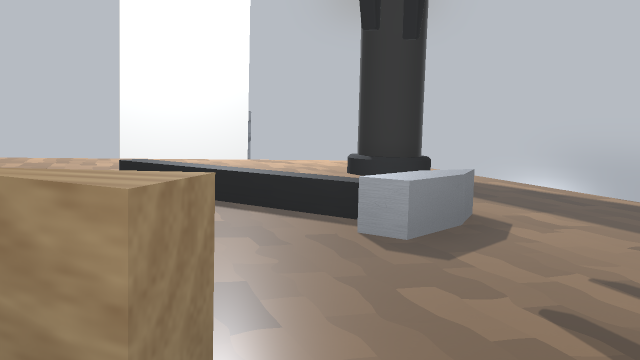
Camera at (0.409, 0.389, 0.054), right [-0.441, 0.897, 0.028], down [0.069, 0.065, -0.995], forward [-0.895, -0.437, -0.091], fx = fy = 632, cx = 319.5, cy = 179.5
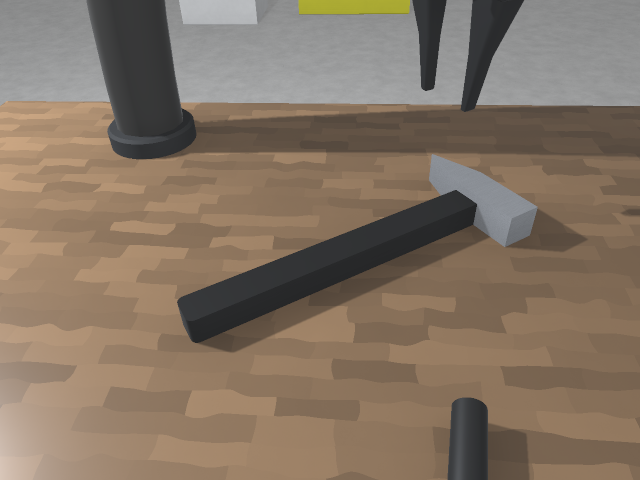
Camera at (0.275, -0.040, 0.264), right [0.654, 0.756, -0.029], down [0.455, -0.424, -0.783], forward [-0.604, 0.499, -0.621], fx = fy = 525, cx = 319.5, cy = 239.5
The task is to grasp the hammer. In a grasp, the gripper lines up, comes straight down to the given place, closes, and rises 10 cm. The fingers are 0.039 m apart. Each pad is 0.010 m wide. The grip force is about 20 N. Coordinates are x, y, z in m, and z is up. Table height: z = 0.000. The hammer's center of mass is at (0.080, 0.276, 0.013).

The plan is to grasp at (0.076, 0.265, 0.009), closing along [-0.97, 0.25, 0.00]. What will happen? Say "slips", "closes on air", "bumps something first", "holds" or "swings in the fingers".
holds
